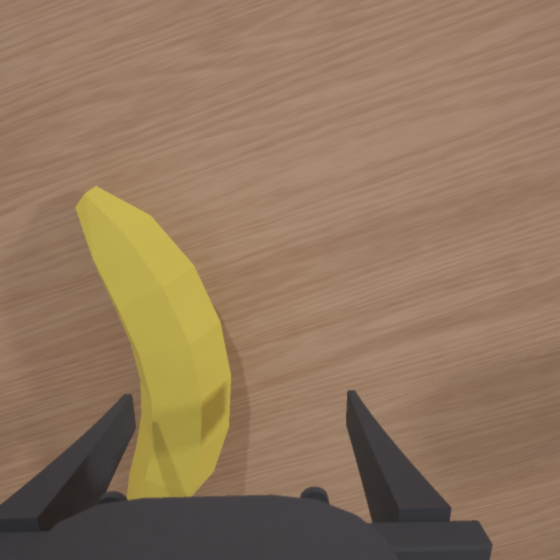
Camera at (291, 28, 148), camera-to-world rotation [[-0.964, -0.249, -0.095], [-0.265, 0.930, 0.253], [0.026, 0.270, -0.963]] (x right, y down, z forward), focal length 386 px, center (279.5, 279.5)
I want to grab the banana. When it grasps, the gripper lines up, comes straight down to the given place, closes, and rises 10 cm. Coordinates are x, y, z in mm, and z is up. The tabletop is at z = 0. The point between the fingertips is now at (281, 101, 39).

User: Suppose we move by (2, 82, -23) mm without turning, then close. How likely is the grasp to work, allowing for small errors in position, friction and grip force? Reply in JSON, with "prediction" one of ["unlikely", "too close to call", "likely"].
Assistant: {"prediction": "unlikely"}

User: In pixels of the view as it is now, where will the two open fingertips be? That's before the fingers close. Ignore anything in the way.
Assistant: (116, 537) and (274, 533)

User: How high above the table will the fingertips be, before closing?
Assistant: 16 mm

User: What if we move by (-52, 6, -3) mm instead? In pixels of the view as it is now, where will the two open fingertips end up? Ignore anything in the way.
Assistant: (285, 452) and (481, 448)

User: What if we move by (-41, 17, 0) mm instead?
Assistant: (246, 479) and (444, 475)

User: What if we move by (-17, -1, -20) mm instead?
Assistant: (198, 385) and (379, 382)
